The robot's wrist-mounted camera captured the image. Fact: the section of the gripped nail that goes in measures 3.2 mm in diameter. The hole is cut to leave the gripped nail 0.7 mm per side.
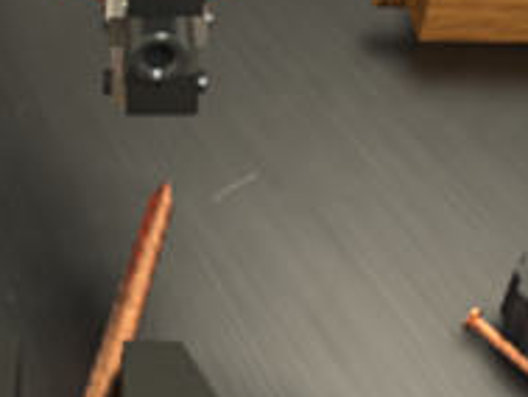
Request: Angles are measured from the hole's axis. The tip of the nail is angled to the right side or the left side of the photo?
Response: It is angled to the right side.
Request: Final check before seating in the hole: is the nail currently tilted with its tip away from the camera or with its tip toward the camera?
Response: It is tilted with its tip 11° away from the camera.
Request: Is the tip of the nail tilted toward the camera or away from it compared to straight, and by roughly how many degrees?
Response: Away from the camera, 11°
